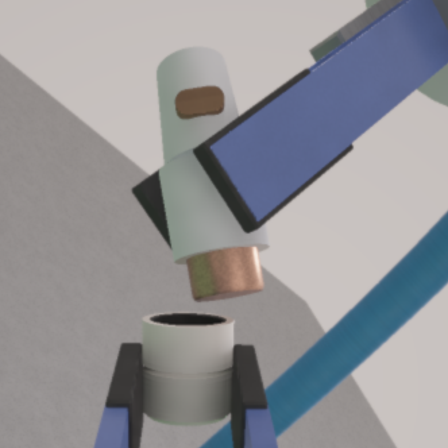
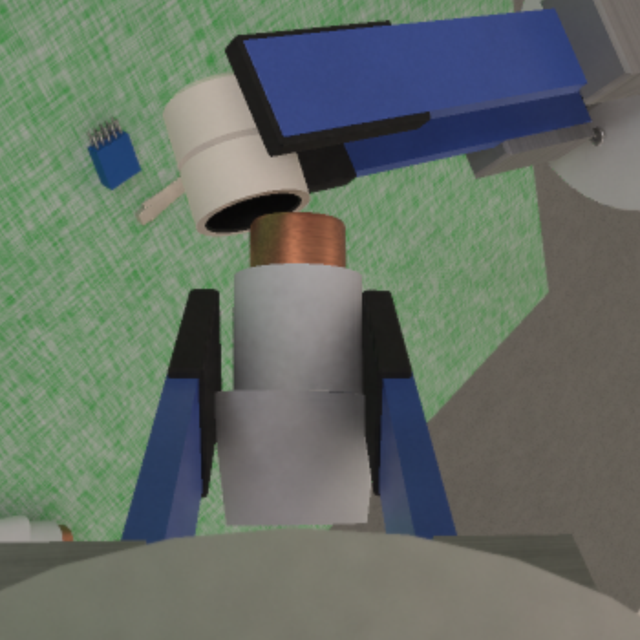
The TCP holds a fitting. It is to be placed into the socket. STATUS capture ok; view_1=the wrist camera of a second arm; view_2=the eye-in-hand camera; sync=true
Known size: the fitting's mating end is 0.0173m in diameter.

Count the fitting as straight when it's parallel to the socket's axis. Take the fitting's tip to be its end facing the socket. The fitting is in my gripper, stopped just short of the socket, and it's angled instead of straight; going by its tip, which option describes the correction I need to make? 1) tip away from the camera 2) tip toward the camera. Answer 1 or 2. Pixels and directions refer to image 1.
1
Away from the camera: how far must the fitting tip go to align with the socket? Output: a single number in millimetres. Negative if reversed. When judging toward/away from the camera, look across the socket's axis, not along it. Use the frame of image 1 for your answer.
1.9
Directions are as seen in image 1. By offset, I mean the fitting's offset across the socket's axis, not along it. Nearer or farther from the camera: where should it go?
farther
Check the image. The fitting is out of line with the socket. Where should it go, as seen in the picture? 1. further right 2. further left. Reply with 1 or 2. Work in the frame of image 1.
2
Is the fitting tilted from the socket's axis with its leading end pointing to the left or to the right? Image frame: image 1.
right
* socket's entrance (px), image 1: (188, 319)
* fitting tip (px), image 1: (228, 295)
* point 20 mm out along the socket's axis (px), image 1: (189, 235)
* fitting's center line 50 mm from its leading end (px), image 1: (193, 86)
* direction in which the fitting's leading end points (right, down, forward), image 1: [0.17, 0.99, 0.03]
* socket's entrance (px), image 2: (253, 213)
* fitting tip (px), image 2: (298, 223)
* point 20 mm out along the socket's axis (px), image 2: (284, 313)
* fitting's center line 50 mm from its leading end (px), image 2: (298, 501)
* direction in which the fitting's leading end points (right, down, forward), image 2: [-0.01, -0.99, 0.12]
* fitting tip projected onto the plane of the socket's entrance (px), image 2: (288, 192)
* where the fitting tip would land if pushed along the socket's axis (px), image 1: (228, 321)
